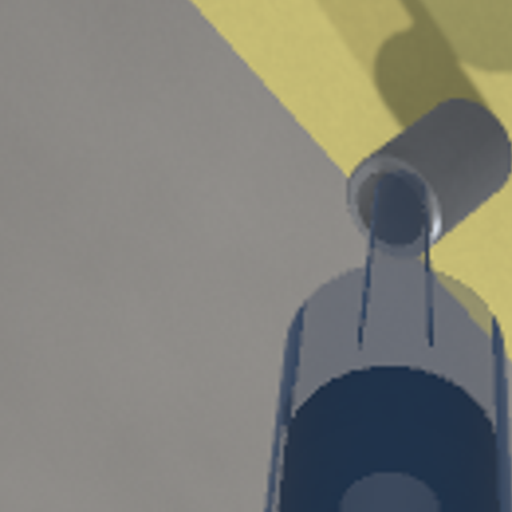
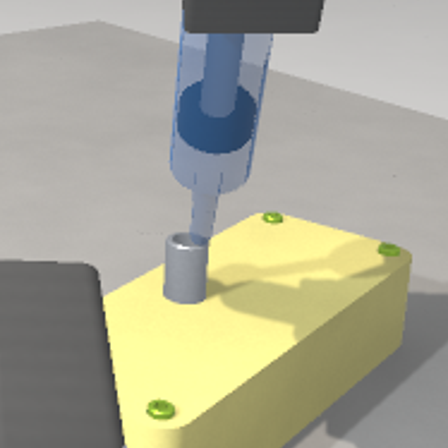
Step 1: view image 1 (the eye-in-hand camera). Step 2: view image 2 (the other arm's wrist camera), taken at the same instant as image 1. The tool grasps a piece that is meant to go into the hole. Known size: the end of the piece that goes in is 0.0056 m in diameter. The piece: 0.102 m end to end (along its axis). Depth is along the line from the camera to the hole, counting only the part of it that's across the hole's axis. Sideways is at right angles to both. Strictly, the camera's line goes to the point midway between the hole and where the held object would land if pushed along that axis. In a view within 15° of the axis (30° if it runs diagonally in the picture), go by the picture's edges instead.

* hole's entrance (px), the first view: (390, 209)
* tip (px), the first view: (401, 194)
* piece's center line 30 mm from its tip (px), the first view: (393, 404)
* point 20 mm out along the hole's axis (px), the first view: (259, 312)
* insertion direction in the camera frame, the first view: [0.50, -0.55, 0.67]
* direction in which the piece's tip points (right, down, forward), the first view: [0.02, -0.67, 0.75]
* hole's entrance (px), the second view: (187, 239)
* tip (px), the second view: (200, 237)
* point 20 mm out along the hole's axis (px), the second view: (192, 154)
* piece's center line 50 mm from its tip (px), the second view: (221, 75)
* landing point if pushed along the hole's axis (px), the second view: (200, 243)
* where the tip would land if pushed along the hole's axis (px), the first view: (409, 187)

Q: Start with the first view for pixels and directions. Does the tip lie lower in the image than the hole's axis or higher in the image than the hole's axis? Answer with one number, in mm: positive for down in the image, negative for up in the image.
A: -0.5

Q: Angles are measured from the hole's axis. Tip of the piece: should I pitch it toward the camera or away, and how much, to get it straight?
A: Toward, 20°

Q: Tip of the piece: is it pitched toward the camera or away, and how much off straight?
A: Away, 20°

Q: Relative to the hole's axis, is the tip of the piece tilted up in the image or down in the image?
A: up

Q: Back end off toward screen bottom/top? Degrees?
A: Toward screen bottom, 22°

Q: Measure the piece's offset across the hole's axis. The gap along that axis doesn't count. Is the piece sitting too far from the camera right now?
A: No

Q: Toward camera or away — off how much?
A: 3.1 mm toward the camera.

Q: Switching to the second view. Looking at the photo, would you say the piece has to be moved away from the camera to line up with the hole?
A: Yes

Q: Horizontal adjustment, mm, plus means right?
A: -2.8 mm
